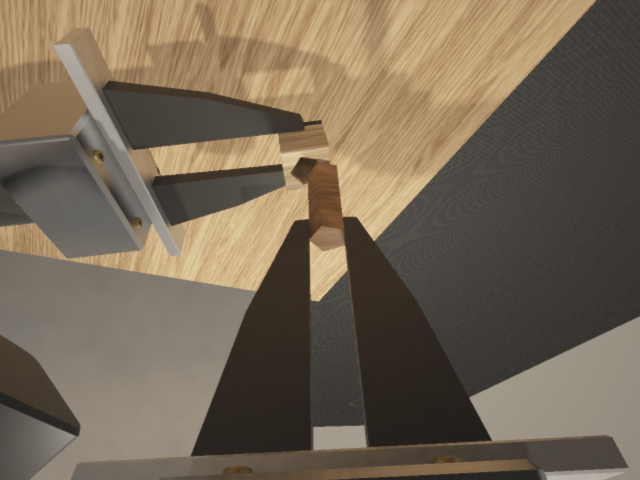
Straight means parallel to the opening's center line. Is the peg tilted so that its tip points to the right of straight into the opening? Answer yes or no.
yes
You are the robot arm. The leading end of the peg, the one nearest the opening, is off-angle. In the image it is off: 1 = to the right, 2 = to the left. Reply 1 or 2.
1
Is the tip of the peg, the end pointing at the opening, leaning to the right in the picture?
Yes
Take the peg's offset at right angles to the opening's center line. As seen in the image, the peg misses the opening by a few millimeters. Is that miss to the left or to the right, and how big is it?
To the right, 6.4 mm
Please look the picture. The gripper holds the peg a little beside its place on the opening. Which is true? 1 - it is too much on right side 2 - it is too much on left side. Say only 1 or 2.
1
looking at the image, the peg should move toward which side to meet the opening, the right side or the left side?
the left side
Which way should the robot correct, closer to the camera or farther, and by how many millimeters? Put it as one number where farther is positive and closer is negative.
-1.9 mm
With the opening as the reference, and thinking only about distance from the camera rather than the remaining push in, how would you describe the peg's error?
Further from the camera than the target
